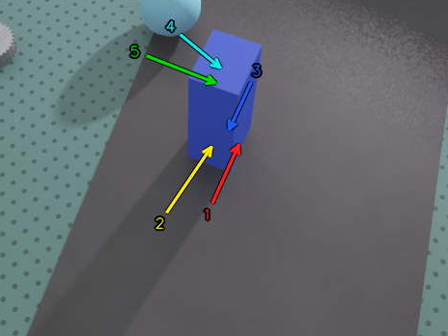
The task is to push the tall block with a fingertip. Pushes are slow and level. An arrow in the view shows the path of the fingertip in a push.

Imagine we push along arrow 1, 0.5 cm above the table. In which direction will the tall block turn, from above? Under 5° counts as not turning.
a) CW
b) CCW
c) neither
b
